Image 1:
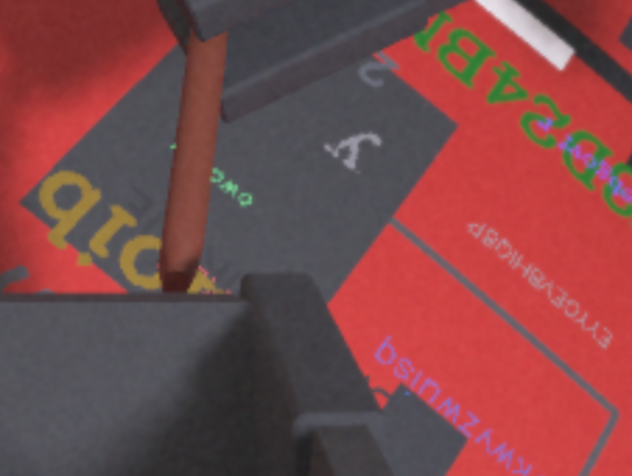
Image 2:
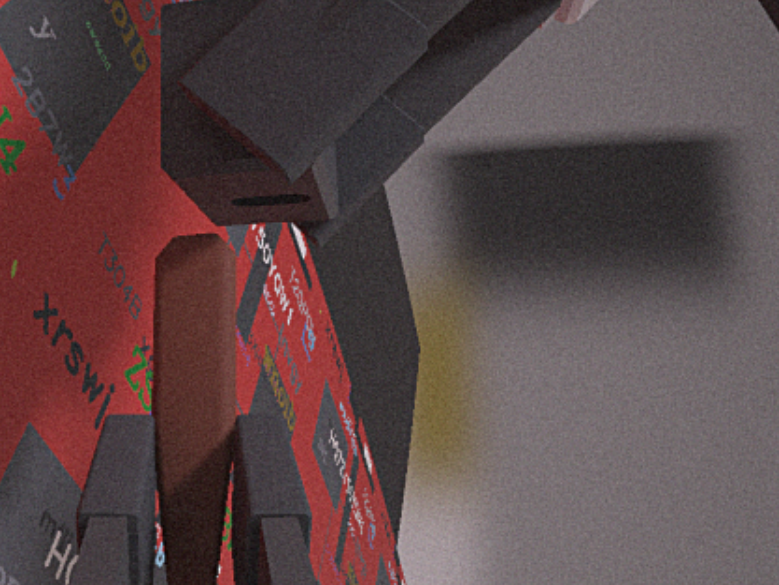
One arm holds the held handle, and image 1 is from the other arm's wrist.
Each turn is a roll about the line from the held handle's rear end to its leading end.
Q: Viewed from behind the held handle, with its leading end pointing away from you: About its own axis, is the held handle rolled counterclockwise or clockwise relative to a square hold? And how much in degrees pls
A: counterclockwise, 14.9°

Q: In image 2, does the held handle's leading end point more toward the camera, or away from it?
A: away
